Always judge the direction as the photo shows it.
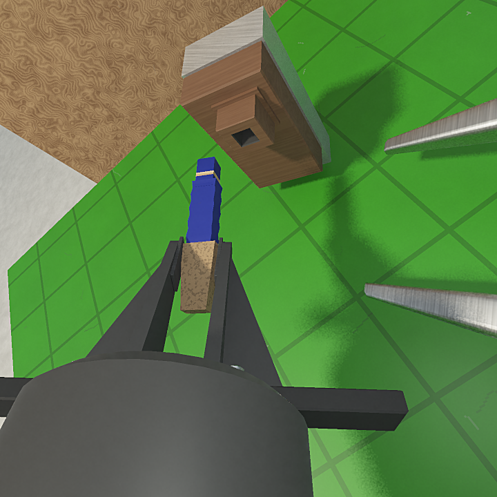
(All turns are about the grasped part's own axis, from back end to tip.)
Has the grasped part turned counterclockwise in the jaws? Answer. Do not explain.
yes
